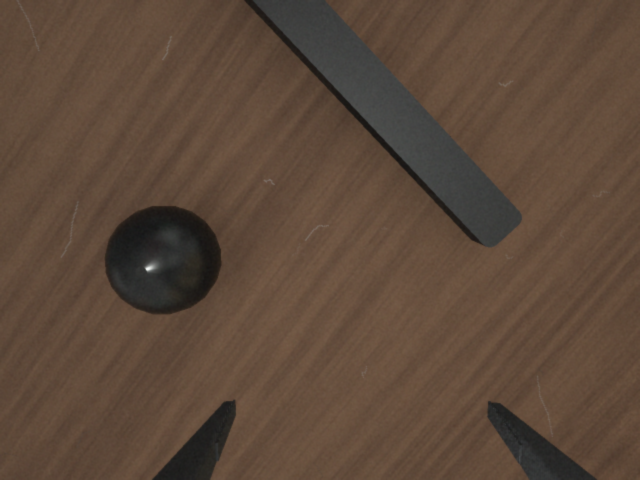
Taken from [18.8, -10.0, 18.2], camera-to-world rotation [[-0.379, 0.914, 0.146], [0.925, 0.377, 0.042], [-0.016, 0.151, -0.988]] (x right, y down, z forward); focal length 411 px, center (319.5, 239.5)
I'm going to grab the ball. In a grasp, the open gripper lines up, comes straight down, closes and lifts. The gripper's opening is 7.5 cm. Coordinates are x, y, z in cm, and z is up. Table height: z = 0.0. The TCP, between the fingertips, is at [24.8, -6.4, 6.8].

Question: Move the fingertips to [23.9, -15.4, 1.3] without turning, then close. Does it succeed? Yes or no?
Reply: Yes

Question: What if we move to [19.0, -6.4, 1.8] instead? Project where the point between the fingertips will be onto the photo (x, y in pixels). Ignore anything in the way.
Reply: [407, 215]

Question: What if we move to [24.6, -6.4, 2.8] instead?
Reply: [354, 347]
